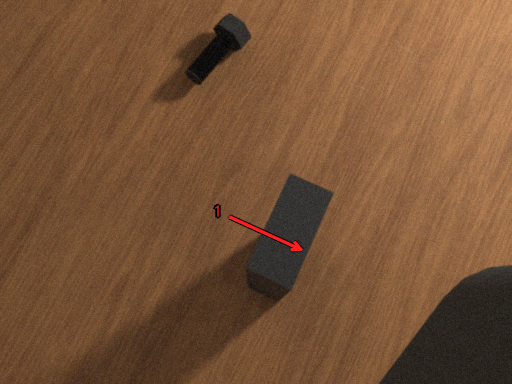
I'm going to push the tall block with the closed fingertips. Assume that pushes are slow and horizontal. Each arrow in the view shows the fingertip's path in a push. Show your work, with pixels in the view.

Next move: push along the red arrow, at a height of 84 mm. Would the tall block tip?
Center of mass: (283, 248)
Path: (230, 217) to (300, 249)
The push is 84 mm up, and the edge of the base is 12 mm past the center of mass.
Tipping takes table friction over about 0.1, and most tables have more.
Answer: Yes.
